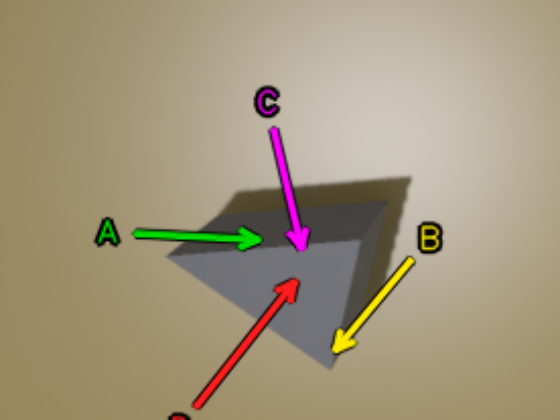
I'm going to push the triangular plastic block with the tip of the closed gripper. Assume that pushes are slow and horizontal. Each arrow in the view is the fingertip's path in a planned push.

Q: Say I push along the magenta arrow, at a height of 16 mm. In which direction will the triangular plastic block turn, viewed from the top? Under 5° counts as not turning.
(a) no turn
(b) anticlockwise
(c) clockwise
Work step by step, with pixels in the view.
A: The push goes from (273, 130) to (301, 247).
In the view, it goes mostly down.
The center of mass is at (305, 267).
The push's line passes through the center of mass.
Pushing down, through the center of mass, slides it with almost no turn.
Answer: a
